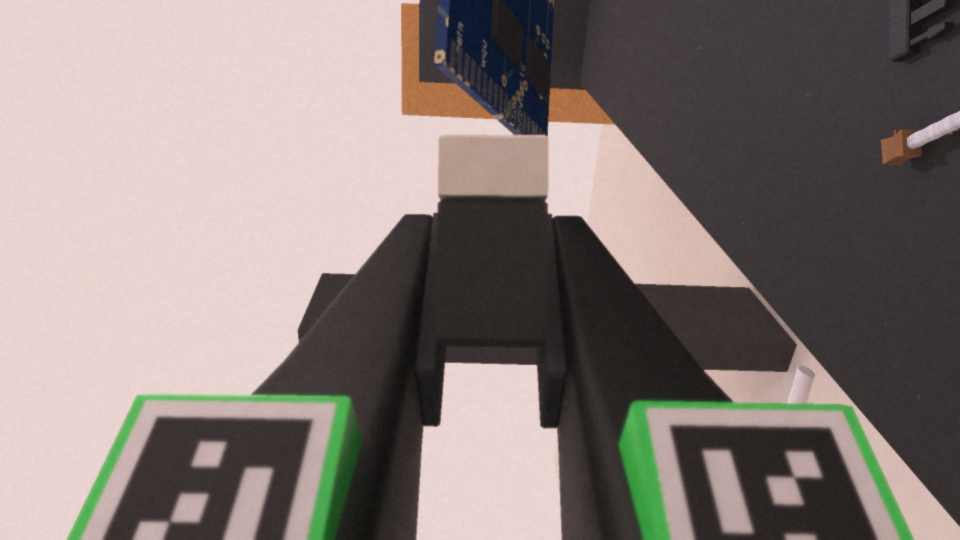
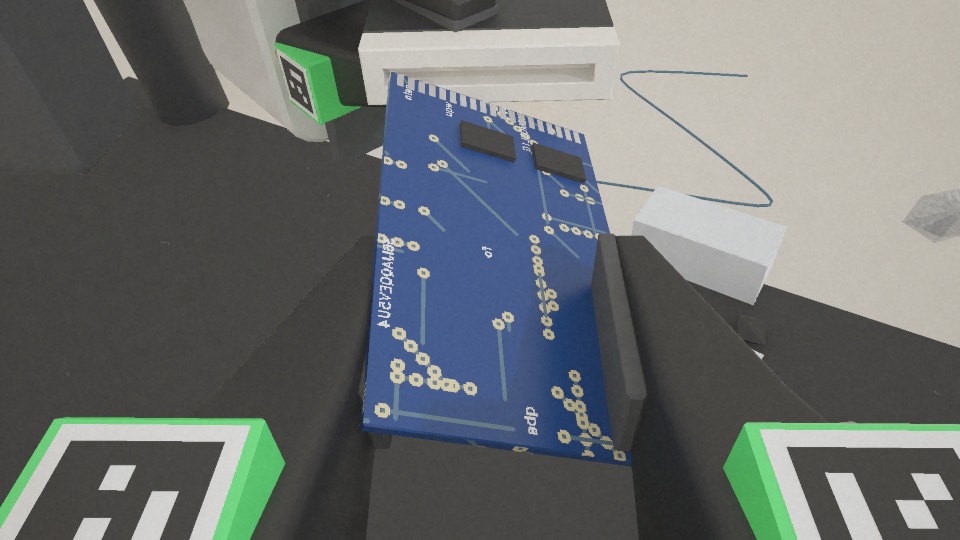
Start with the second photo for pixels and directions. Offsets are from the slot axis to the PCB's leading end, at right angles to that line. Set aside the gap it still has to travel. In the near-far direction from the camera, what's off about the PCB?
It's too far from the camera.
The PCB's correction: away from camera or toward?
Toward the camera.
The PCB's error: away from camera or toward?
Away from the camera.
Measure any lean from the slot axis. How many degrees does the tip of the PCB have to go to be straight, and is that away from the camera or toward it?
3°, away from the camera
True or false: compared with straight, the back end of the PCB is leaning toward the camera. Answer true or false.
false
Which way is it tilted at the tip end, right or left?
left
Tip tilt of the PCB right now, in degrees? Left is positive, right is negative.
+3°
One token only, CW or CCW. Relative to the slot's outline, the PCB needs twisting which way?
CCW
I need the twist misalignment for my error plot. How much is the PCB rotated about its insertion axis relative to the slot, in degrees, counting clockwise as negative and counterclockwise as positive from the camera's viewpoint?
-24°
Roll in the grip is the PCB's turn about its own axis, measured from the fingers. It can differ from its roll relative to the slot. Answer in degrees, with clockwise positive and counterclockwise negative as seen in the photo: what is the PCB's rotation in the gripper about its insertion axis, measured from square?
+24°
